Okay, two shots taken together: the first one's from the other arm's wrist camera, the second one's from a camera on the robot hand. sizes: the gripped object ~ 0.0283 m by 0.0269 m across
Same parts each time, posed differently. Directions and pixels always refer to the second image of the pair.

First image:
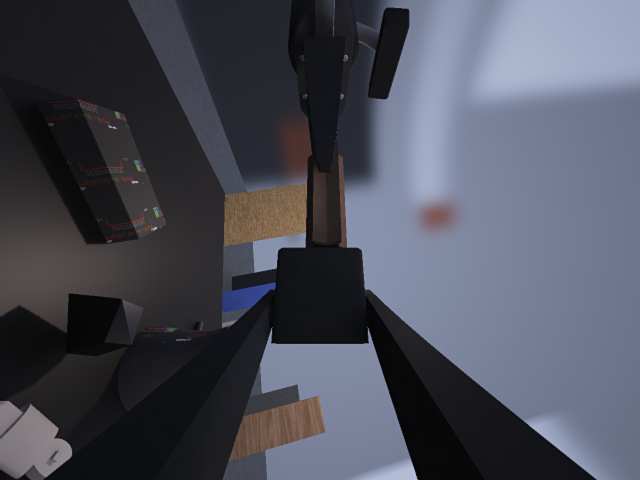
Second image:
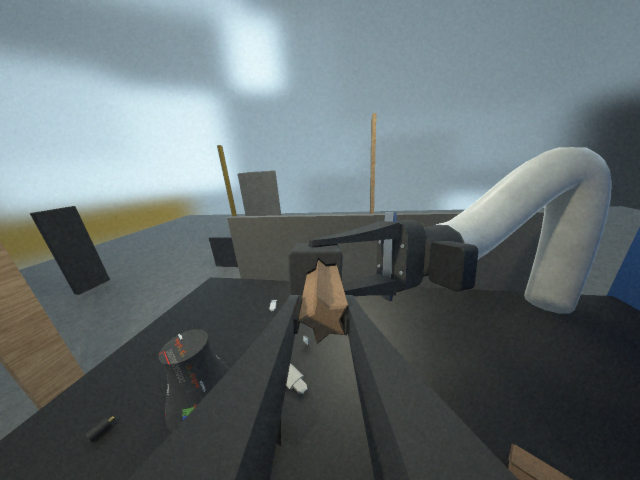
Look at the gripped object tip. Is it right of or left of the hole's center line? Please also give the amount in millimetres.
0.0 mm
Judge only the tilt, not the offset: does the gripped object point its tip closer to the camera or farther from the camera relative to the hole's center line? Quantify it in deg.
0.0°
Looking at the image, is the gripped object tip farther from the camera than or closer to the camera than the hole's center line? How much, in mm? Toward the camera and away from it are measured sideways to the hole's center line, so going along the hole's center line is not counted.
0.0 mm
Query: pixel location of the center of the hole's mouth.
(323, 273)
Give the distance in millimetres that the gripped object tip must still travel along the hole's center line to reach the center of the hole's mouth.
4.4 mm

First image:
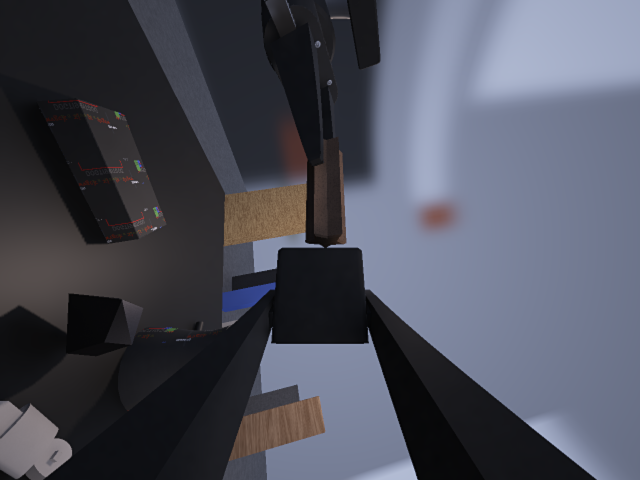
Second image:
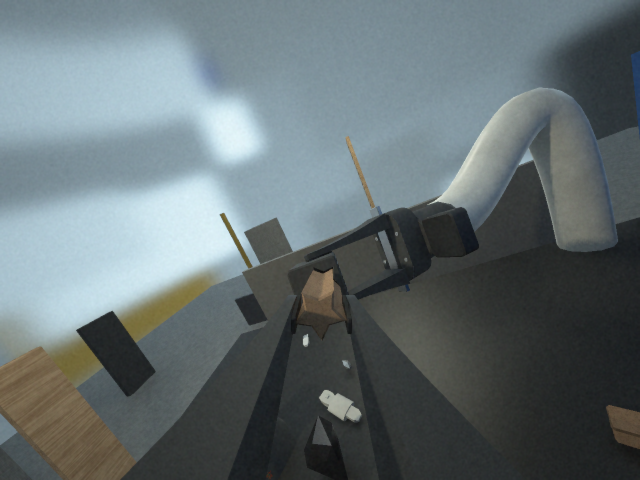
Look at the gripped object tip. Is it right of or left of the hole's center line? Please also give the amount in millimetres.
0.2 mm right
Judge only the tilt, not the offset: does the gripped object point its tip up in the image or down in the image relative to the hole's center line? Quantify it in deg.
0.1° down
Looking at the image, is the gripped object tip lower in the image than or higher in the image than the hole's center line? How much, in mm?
0.1 mm higher
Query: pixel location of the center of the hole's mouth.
(324, 280)
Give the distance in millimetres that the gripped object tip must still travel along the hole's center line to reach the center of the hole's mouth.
9.0 mm

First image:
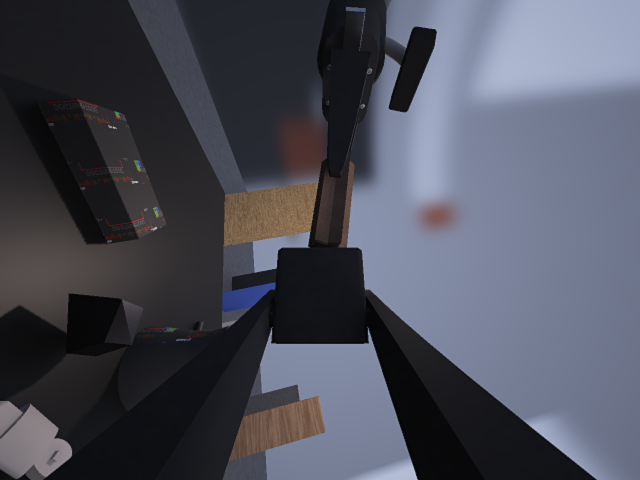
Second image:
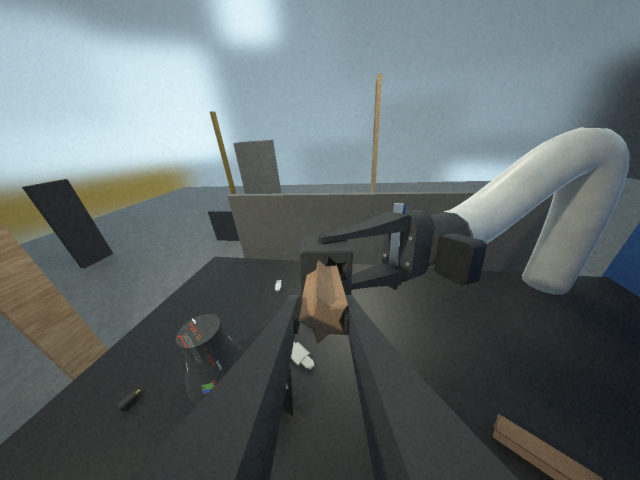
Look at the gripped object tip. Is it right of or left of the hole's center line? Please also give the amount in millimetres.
9.9 mm left
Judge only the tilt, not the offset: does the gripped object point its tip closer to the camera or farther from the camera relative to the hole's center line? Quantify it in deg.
7.6° farther
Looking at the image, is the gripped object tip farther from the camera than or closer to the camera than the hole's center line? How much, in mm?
1.6 mm closer
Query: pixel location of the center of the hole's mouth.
(333, 271)
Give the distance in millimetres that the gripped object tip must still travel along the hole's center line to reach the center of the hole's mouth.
8.1 mm

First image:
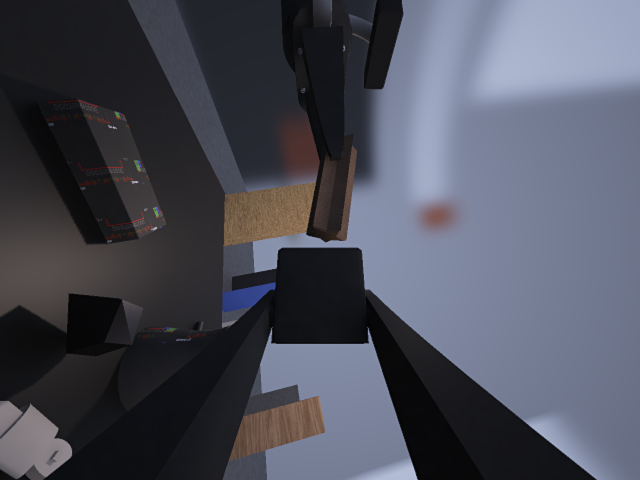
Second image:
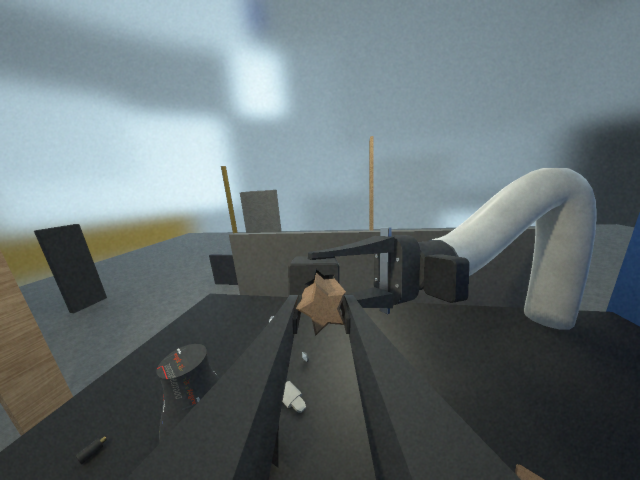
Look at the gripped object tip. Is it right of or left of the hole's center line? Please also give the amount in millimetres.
0.0 mm
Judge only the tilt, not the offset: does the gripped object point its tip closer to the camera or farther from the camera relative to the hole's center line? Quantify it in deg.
8.8° farther
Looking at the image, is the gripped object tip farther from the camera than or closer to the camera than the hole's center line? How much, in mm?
0.2 mm farther
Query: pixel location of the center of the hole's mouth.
(321, 284)
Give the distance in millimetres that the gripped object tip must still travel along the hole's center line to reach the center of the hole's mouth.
13.1 mm

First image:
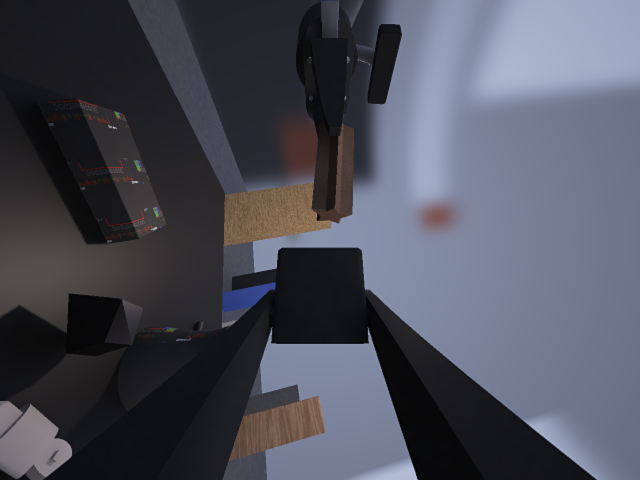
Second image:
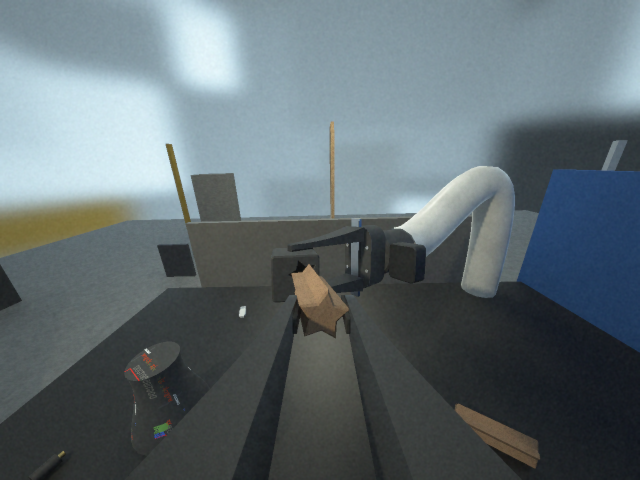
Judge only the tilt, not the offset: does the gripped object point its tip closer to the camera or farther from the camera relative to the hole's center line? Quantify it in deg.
3.7° farther
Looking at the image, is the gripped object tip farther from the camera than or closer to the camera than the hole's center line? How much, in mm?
3.1 mm closer
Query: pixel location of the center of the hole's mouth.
(303, 274)
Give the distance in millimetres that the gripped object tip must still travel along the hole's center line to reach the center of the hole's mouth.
28.2 mm
